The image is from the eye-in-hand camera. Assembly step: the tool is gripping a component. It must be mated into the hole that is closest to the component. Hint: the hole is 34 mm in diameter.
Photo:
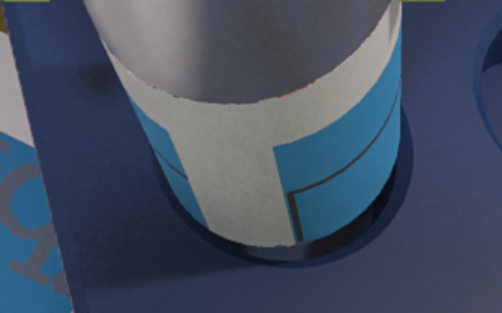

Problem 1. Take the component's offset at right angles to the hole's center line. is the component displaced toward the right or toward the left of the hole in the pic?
toward the left

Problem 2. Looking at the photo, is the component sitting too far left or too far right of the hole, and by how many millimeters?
Too far left, 0.8 mm

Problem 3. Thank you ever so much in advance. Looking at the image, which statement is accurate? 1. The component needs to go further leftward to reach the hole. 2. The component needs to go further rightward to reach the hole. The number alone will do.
2

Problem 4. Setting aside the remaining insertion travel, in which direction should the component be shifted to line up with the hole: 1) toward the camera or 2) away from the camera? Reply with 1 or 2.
2

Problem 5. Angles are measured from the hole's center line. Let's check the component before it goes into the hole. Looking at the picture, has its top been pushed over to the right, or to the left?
Left

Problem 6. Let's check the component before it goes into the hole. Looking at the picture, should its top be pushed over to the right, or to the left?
Right

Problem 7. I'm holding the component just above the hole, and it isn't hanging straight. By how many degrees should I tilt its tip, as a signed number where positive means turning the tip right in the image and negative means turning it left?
-14°

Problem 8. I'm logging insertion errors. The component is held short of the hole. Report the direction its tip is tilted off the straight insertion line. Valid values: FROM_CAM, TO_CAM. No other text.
FROM_CAM

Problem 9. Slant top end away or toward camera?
away

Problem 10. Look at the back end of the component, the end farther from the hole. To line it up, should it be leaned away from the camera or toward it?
Away
